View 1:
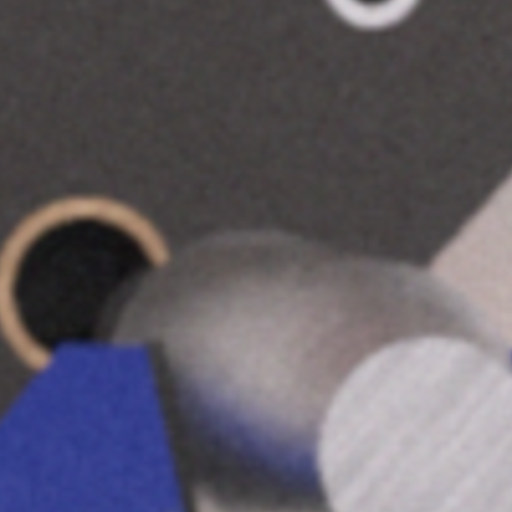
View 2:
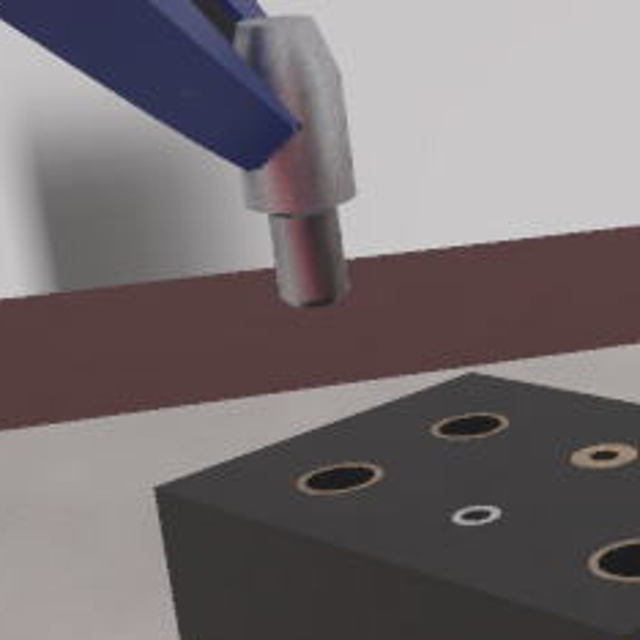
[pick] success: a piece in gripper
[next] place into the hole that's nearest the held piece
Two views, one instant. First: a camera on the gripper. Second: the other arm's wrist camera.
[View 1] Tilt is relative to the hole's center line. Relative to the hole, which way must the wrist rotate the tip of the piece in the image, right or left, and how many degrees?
Right, 4.7 degrees
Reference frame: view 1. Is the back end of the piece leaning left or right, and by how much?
Right, 4.7°
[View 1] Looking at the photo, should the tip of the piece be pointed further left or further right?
It should be pointed further right.
